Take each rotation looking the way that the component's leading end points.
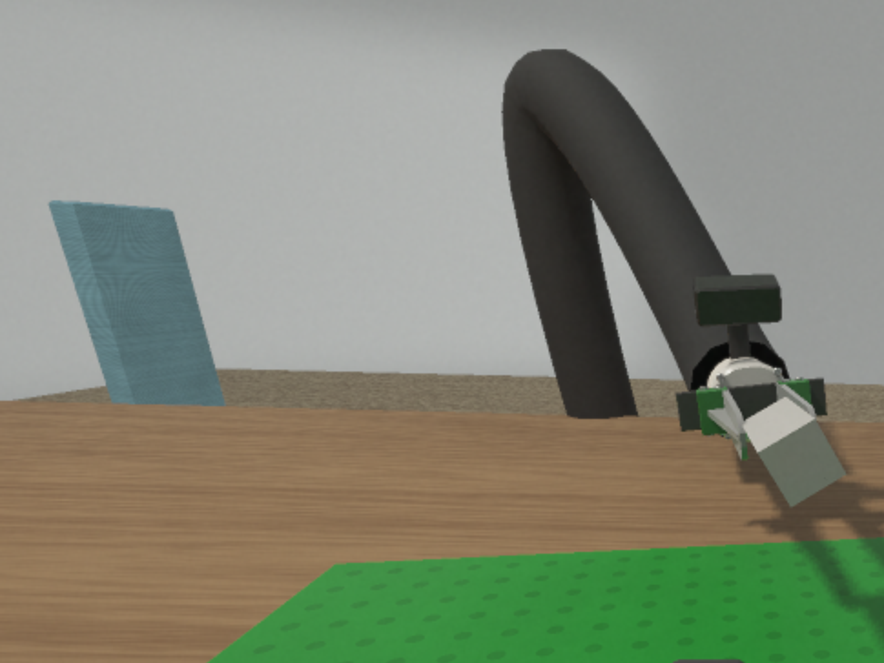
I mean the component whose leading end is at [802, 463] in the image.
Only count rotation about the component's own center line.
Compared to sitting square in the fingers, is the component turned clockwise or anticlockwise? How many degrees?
24° clockwise
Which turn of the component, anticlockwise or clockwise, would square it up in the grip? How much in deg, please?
24° anticlockwise
